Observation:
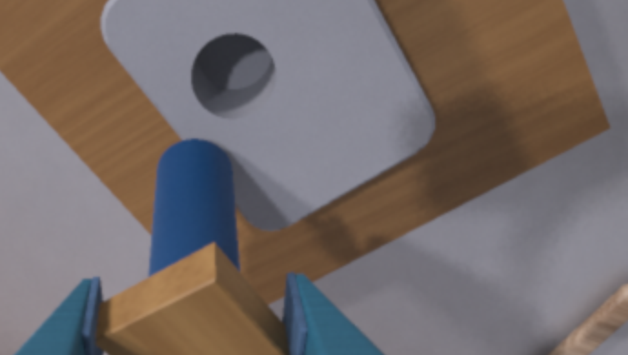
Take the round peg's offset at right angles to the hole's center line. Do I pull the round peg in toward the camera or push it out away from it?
Pull it in toward the camera, 26.2 mm.

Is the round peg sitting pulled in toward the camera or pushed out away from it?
Pushed out away from the camera, 26.2 mm.

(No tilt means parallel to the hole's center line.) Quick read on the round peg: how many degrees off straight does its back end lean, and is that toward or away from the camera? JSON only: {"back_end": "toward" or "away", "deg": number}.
{"back_end": "away", "deg": 5}

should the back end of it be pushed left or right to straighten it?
left

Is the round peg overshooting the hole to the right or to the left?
left

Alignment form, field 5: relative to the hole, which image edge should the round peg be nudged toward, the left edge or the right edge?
Right edge

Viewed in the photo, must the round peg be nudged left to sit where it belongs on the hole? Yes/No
No
